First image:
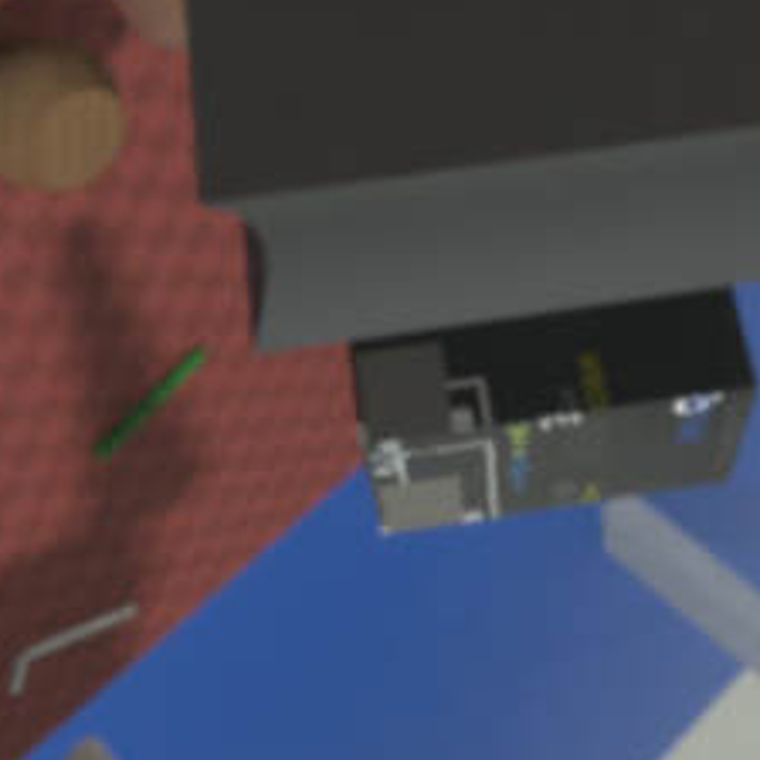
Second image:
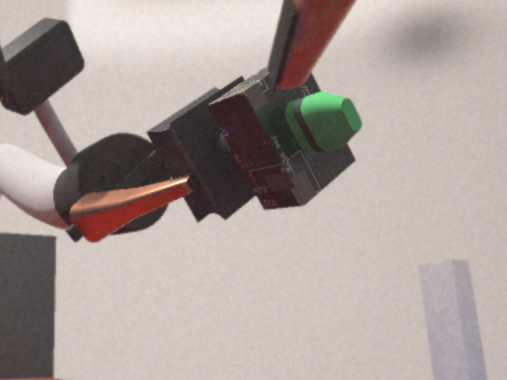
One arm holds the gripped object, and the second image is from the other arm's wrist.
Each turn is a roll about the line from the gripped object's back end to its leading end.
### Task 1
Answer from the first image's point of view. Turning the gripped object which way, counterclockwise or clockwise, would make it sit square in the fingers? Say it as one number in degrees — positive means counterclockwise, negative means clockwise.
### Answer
-7
